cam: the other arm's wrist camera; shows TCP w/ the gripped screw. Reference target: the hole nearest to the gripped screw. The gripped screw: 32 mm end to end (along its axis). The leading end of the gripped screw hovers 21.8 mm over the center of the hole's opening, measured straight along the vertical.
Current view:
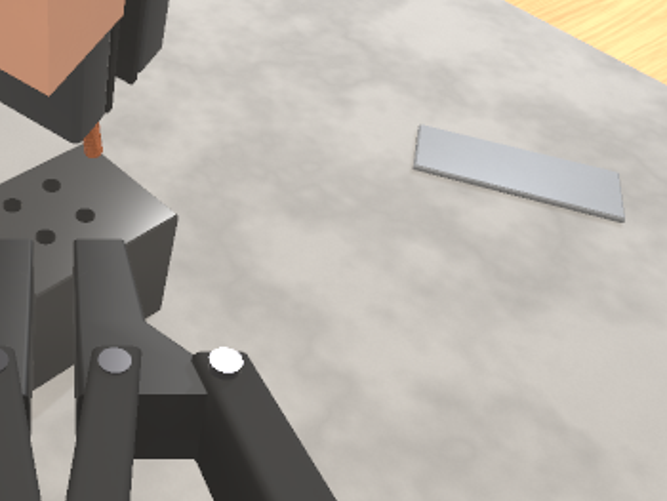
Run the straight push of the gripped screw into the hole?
No. Tilt the gripped screw's tail end 8.3° to the right and 10.4° away from the viewer, pivoting on its tip. Shift the gripped screw 0.6 mm to the left and 2.9 mm away from the viewer. Then slide it straight in.
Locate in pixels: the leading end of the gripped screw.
x=93, y=151
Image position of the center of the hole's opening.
x=85, y=215
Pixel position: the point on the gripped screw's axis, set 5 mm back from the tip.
x=91, y=136
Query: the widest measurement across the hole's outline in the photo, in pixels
21
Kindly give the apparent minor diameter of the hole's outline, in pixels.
14
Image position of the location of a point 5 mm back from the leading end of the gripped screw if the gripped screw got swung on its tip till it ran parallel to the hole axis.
x=95, y=133
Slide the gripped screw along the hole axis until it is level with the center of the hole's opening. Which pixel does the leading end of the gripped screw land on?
x=87, y=224
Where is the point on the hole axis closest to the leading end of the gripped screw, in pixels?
x=91, y=142
